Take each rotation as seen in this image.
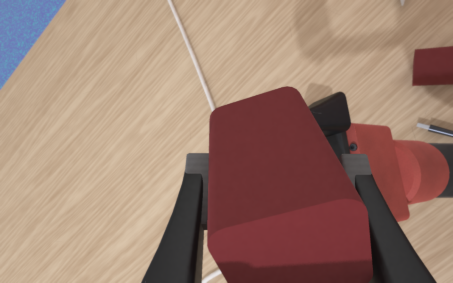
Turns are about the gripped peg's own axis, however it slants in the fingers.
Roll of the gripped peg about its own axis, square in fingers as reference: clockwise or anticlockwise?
Anticlockwise
